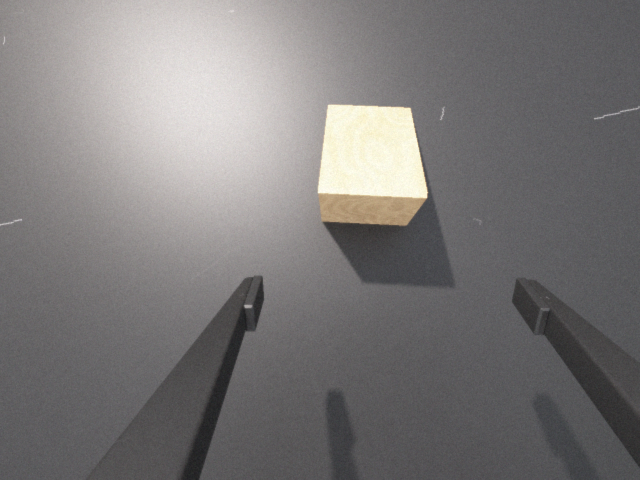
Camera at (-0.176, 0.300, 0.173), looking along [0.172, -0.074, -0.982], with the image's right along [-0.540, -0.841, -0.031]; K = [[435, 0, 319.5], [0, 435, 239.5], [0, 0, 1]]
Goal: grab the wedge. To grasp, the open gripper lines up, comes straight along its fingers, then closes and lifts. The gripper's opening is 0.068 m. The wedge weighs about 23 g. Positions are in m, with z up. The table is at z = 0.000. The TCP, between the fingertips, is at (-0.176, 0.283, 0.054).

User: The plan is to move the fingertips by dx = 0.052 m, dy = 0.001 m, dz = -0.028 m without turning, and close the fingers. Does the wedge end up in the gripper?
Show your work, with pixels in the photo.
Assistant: Open fingertips: (199, 172) and (389, 173)
Their height above the table: 0.025 m
Way in: a finger hits the wedge at (409, 196).
Answer: No.

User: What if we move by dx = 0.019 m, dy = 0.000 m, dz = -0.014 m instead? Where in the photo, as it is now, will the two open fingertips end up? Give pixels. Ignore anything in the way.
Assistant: (239, 239) and (457, 240)

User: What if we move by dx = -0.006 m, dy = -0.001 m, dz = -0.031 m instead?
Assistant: (289, 308) and (489, 310)

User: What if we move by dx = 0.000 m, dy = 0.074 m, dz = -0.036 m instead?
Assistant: (97, 412) and (293, 416)
